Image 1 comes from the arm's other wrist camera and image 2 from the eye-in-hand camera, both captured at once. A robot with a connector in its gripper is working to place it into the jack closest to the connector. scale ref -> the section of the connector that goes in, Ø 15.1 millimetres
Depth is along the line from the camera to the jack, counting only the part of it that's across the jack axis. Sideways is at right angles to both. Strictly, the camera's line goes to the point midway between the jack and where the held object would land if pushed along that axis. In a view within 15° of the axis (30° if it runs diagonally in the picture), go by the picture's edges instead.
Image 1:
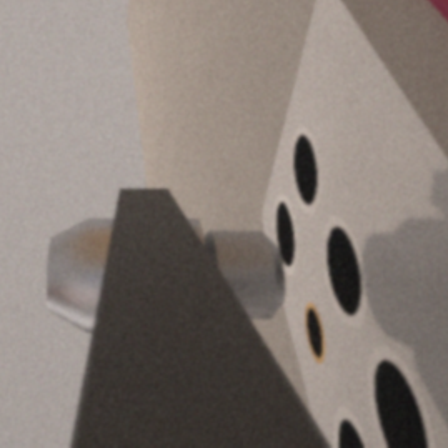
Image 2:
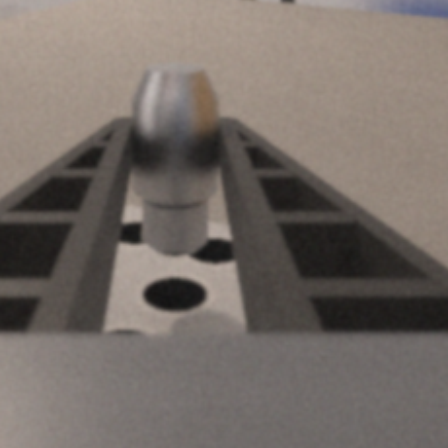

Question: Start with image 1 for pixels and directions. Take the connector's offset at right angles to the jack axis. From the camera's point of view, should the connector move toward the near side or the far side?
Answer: Toward the far side.

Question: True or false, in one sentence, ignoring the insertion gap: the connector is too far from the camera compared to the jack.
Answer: False, it is not too far from the camera.

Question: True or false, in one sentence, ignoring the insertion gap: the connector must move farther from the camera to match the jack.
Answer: True, it must move farther from the camera.

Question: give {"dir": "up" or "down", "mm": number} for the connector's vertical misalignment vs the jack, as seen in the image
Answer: {"dir": "down", "mm": 1}

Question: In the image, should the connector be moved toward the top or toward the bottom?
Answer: Top
